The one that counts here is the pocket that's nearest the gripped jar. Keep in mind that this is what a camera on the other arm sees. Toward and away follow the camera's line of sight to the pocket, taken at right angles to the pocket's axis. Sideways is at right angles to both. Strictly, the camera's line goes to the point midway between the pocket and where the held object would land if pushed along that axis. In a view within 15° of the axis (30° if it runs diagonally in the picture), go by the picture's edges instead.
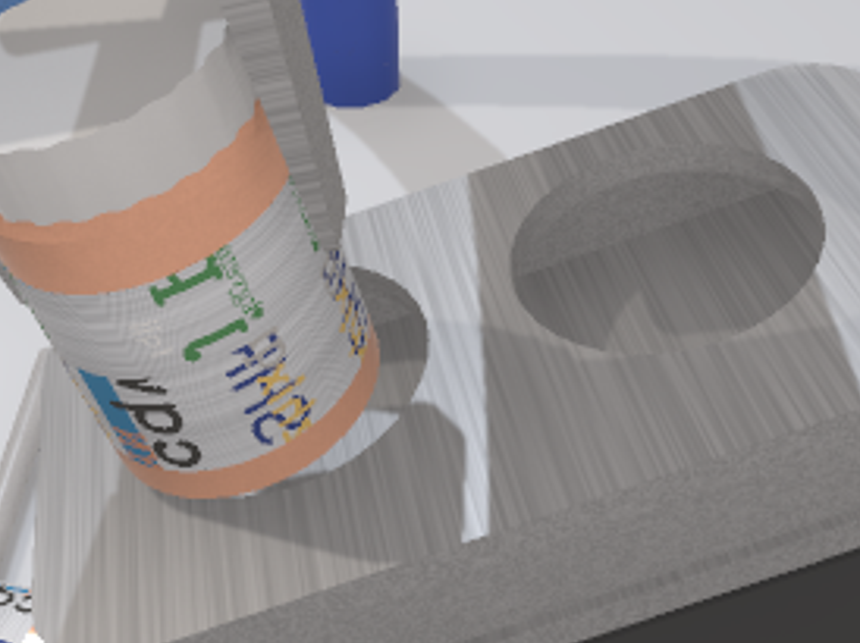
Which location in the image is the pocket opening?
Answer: [279, 371]
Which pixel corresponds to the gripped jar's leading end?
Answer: [248, 391]
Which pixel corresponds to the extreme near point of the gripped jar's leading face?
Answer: [288, 476]
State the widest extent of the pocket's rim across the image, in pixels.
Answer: 313
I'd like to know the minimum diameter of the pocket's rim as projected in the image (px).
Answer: 205
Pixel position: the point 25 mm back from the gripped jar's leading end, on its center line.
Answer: [195, 283]
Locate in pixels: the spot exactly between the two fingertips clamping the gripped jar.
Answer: [187, 258]
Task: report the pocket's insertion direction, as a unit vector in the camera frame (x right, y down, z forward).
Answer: [0.28, 0.76, 0.58]
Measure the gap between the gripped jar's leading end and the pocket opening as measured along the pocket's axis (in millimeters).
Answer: 3
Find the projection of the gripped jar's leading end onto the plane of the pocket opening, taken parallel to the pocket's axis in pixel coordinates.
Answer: [254, 403]
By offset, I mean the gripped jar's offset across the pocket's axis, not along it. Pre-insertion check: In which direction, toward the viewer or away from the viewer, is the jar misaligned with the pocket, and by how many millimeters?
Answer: Toward the viewer, 4 mm
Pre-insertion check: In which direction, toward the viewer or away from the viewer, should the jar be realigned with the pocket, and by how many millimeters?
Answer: Away from the viewer, 4 mm
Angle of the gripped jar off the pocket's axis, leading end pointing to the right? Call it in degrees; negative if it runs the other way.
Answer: 0
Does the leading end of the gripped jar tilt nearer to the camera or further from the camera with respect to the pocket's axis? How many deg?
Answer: 1 deg further
